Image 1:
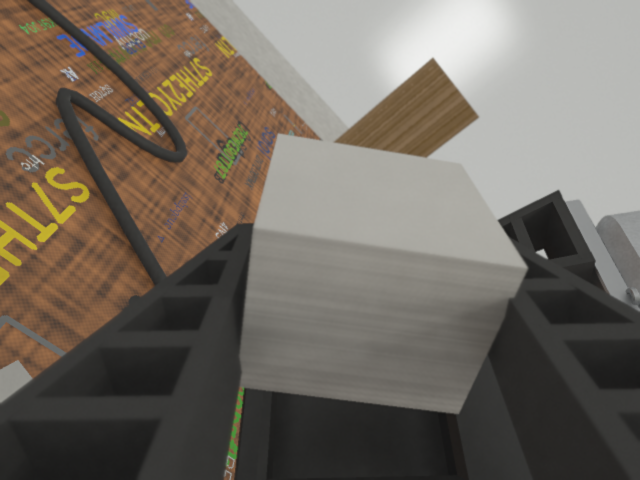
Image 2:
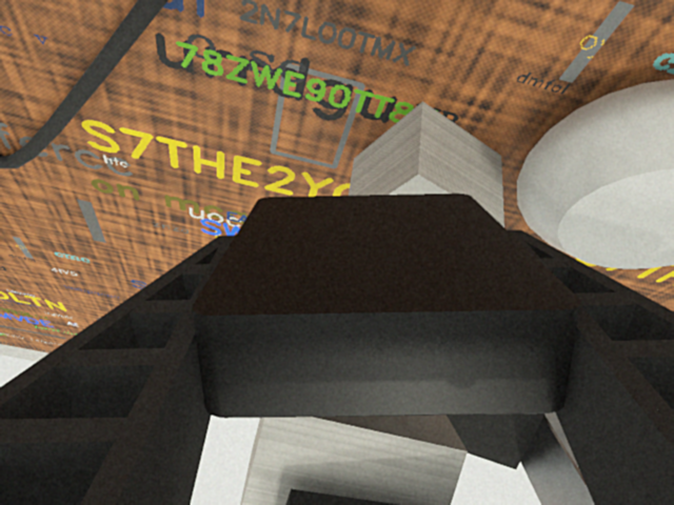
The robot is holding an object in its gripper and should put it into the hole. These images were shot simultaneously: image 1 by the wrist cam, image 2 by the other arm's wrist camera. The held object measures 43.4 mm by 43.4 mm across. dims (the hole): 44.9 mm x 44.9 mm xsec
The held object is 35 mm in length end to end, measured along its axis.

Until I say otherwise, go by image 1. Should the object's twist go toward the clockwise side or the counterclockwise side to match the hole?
counterclockwise

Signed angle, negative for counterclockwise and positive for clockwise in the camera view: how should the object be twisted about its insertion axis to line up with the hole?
-2°

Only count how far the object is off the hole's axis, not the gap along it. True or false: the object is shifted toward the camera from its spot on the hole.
False

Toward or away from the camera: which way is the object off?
Away from the camera

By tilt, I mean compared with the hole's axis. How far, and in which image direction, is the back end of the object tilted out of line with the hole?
11° to the right

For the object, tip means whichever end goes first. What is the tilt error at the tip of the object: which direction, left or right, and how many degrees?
Left, 11°

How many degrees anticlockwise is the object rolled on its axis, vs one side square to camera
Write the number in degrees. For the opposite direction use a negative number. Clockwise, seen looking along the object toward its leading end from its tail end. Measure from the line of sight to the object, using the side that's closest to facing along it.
11

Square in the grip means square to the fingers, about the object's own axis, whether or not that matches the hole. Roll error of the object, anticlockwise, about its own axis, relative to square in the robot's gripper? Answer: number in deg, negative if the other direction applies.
0

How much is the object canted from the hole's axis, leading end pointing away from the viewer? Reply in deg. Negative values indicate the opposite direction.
-17

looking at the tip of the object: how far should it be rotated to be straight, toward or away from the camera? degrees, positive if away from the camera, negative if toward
+17°
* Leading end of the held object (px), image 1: (345, 324)
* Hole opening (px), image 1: (355, 383)
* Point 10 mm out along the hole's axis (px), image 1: (356, 365)
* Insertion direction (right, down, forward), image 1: [0.05, 0.68, 0.73]
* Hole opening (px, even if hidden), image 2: (370, 303)
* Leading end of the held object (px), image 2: (359, 387)
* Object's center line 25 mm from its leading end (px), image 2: (333, 477)
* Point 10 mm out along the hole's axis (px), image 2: (370, 341)
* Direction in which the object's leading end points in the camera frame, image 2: [0.25, -0.96, -0.13]
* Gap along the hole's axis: 24 mm
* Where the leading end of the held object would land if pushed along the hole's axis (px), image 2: (358, 299)
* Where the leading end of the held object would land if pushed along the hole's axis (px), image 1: (346, 374)

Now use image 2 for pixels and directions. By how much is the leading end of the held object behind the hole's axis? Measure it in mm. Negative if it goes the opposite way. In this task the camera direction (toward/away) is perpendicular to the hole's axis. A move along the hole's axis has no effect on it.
2

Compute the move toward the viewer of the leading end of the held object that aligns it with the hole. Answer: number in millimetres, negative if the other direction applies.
2

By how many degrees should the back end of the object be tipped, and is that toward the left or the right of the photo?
15°, toward the right.

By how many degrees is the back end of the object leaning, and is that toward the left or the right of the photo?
15°, toward the left.
